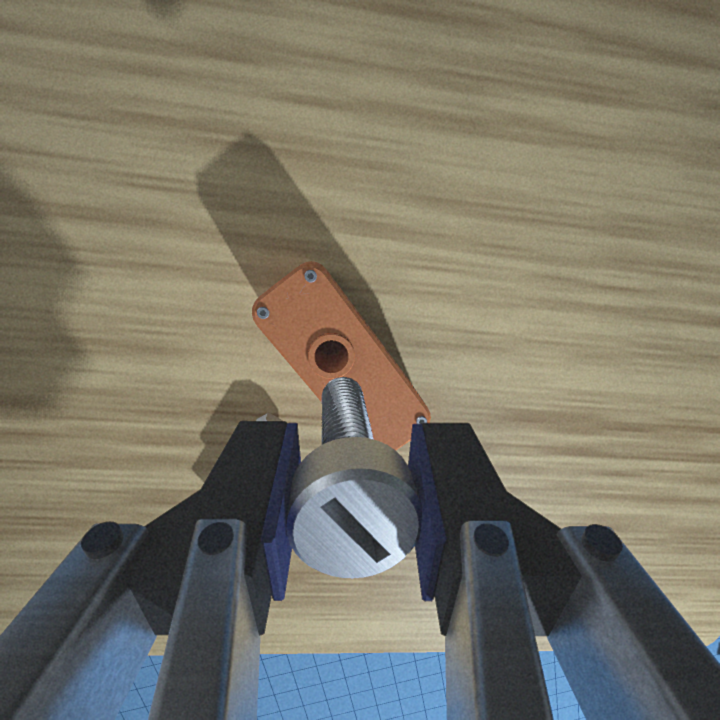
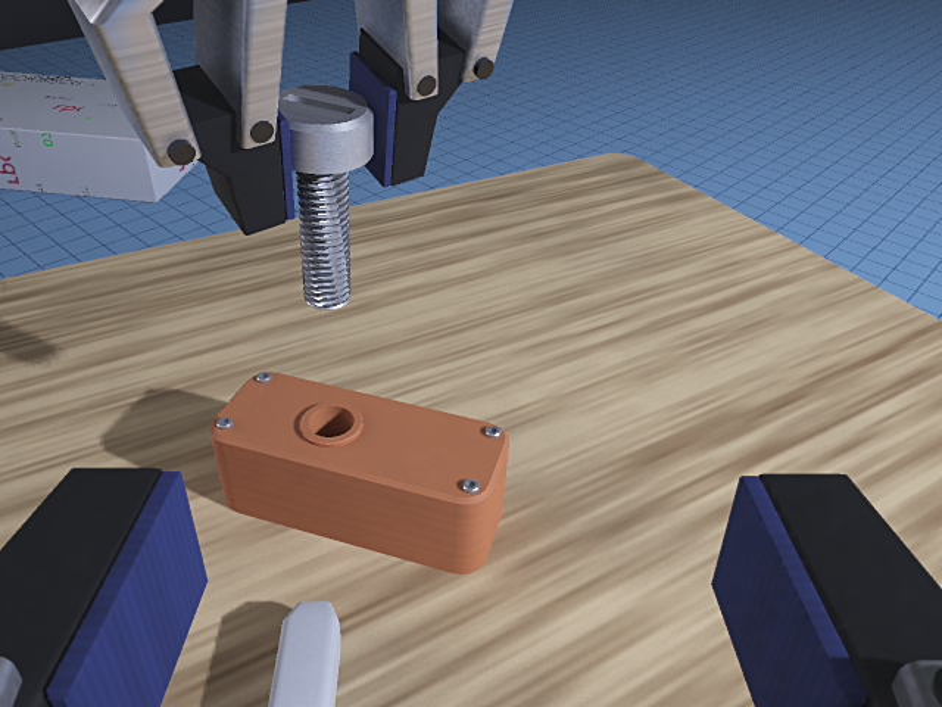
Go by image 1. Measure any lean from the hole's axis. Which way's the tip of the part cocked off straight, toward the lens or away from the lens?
Toward

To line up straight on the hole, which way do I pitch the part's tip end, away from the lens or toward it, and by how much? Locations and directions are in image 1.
Away from the lens, 4.9°

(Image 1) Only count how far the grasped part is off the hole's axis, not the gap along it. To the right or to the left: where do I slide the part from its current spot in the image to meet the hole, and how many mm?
To the left, 2.1 mm

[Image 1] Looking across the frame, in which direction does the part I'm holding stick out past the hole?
To the right.
